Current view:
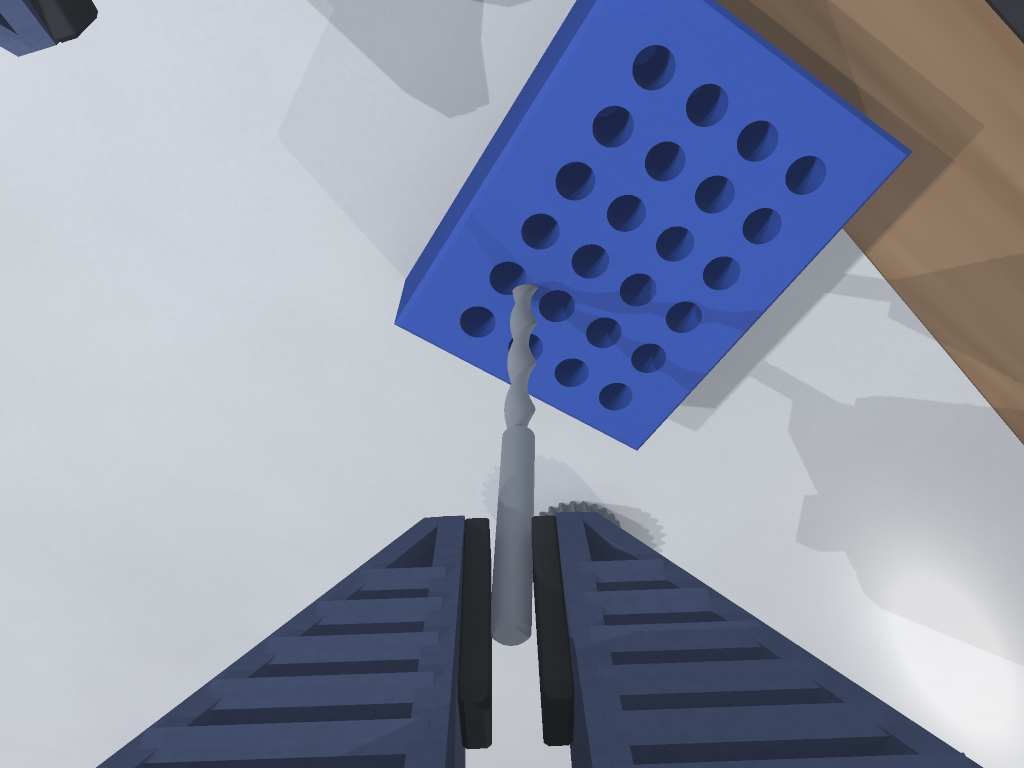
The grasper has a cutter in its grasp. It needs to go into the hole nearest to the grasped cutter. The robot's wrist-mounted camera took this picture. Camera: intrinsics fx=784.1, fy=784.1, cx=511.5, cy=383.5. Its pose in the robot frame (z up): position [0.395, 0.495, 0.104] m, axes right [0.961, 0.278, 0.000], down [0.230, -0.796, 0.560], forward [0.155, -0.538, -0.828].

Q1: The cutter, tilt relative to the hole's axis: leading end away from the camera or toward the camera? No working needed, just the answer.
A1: toward
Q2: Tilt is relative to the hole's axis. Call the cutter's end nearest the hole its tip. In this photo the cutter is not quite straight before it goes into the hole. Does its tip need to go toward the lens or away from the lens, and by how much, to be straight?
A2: Away from the lens, 4°
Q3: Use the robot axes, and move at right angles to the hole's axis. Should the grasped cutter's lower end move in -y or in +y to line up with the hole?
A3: +y
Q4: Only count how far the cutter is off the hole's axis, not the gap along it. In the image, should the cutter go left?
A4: Yes
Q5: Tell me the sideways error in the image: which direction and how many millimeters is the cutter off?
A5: Right, 2.6 mm
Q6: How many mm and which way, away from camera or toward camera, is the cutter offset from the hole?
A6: 1.7 mm away from the camera.
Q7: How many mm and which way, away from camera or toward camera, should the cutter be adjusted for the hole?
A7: 1.7 mm toward the camera.
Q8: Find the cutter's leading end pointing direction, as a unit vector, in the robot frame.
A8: [0.02, 0.07, -1.00]
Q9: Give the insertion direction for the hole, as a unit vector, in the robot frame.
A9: [0.00, 0.00, -1.00]
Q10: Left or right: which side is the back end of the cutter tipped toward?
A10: Left
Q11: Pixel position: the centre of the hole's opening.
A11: (508, 278)
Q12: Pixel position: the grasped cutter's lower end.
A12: (525, 289)
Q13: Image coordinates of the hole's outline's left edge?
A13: (489, 278)
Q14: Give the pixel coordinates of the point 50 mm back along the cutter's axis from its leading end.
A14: (514, 541)
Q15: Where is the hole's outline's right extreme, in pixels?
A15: (526, 278)
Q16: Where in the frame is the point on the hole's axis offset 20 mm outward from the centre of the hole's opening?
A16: (507, 347)
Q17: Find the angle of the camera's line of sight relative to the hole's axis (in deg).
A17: 26 deg
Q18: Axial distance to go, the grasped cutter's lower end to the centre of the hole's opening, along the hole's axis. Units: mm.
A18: 0.3 mm
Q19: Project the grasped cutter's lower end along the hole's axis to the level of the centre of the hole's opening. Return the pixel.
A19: (525, 288)
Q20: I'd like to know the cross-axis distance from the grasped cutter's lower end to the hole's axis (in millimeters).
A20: 3.1 mm
